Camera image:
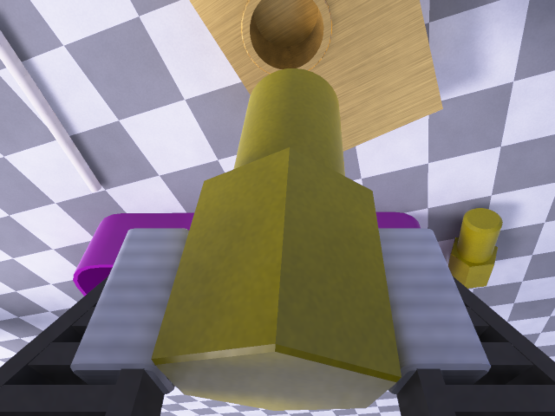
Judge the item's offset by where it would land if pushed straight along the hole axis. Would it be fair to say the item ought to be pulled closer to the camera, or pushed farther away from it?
pulled
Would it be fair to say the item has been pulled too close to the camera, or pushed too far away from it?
pushed
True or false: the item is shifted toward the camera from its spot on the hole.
False
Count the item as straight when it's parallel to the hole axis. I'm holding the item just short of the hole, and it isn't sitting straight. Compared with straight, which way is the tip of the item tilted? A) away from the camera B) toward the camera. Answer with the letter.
B
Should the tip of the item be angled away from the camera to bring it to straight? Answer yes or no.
yes
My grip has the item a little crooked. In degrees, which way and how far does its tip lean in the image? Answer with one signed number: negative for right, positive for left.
-4°
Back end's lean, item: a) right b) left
b
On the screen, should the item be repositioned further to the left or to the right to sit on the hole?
It should be repositioned further to the left.
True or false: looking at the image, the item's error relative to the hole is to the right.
True
